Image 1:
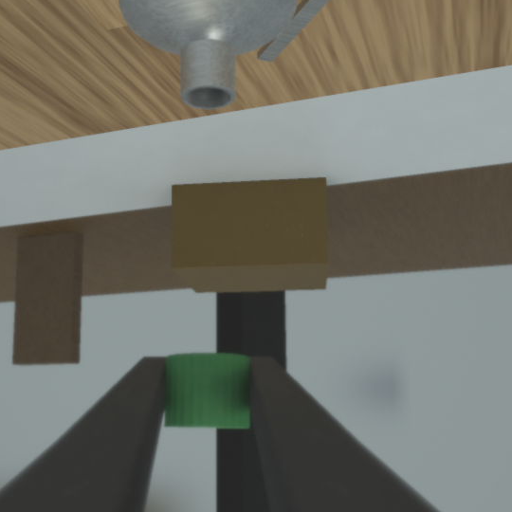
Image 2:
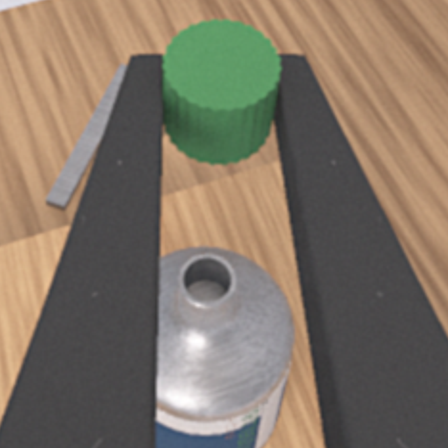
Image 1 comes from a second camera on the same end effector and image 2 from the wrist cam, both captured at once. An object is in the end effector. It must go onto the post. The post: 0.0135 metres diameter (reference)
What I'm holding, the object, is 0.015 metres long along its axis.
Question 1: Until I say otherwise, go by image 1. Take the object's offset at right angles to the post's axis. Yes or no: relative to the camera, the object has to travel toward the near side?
No
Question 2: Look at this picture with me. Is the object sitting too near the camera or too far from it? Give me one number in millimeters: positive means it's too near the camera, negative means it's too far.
+3.2 mm
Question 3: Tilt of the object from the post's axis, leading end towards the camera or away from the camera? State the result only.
away
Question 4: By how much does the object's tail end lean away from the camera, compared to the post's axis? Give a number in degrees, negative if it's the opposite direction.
-2
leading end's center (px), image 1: [207, 357]
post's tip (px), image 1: [208, 97]
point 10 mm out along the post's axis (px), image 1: [208, 136]
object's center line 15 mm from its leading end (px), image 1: [207, 425]
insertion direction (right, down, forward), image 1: [0.00, -0.99, 0.16]
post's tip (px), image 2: [207, 279]
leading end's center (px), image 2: [217, 119]
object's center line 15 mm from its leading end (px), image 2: [221, 64]
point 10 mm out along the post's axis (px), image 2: [208, 257]
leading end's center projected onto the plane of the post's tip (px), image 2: [208, 292]
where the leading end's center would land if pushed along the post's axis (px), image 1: [207, 91]
